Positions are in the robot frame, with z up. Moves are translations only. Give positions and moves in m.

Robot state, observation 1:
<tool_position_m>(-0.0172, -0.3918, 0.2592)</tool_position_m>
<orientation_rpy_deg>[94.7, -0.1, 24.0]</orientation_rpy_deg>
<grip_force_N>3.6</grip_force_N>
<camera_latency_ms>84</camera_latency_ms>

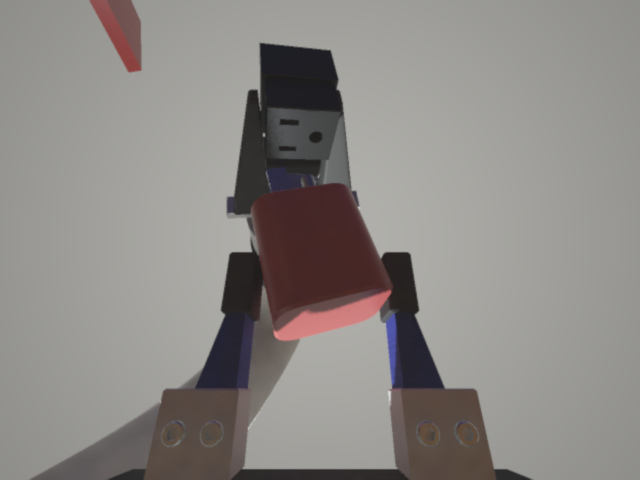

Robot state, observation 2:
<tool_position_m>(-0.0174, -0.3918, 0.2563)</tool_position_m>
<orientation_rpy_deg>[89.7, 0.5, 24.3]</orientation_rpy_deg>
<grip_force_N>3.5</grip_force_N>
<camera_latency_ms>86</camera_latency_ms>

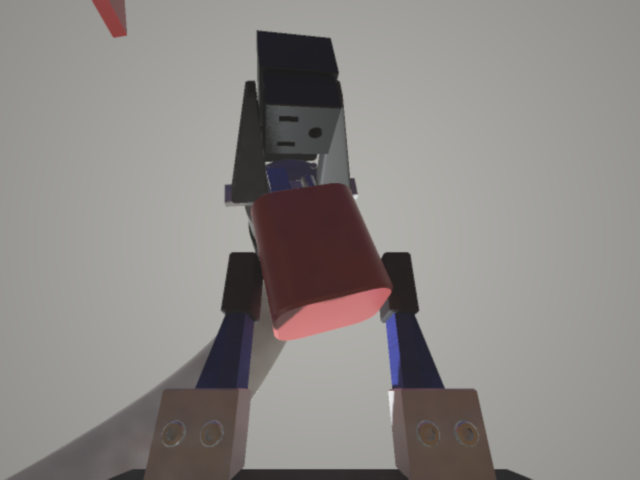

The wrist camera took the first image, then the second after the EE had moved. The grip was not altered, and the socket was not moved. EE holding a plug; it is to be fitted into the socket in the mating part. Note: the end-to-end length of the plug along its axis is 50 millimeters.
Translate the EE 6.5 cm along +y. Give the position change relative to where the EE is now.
(0.0000, 0.0650, 0.0000)
